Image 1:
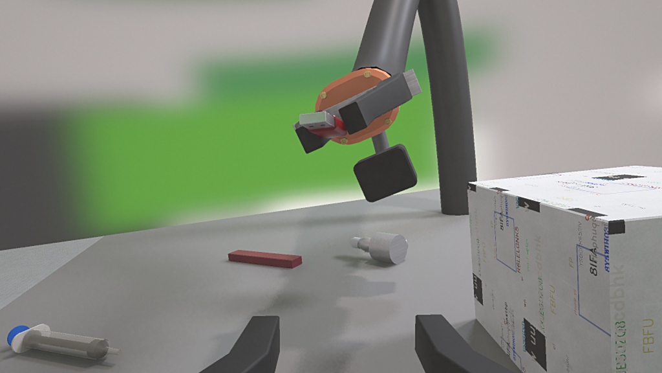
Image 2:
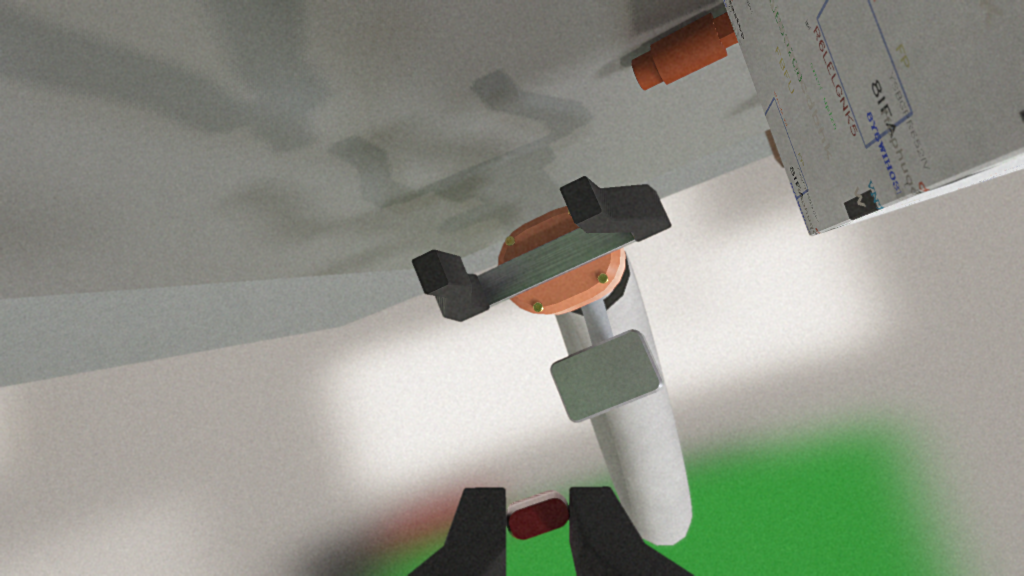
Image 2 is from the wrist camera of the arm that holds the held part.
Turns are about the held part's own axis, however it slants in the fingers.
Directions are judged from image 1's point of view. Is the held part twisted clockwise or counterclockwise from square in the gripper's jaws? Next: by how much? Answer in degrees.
clockwise, 17.5°

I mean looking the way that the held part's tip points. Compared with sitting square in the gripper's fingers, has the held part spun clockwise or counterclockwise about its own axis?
counterclockwise

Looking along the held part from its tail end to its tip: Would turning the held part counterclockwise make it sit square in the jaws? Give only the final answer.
no

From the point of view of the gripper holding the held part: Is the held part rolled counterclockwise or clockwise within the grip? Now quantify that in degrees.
counterclockwise, 17.5°

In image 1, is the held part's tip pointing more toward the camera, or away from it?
toward
